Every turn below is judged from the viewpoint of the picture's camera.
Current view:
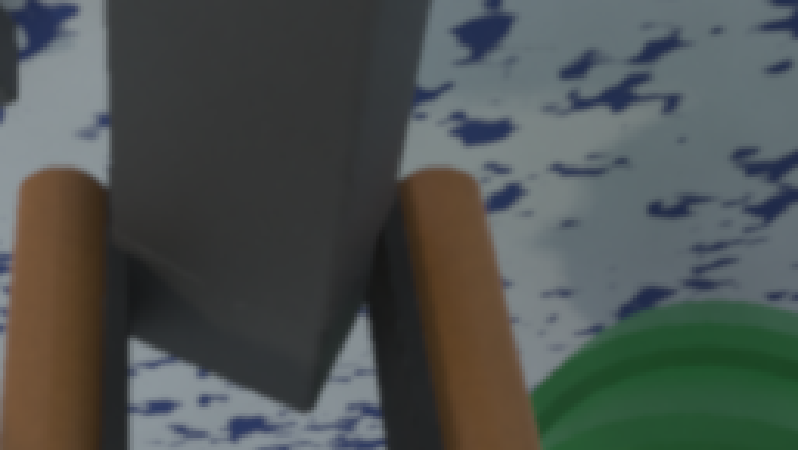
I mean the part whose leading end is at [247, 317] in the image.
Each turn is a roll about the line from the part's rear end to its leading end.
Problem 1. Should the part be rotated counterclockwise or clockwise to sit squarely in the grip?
counterclockwise
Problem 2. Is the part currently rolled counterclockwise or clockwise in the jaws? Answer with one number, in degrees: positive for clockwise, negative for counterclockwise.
28
